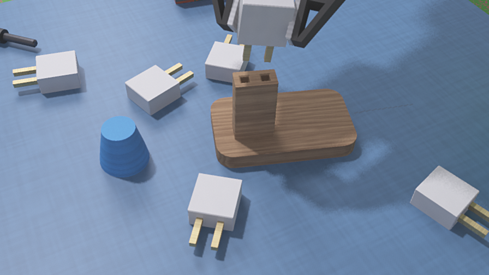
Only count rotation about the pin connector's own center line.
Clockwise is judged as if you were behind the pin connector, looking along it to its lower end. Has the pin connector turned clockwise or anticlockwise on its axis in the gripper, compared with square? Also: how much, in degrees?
21° anticlockwise

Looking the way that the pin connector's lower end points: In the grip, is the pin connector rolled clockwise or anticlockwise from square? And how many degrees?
21° anticlockwise

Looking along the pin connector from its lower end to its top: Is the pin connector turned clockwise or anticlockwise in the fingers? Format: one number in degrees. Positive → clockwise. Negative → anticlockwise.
21
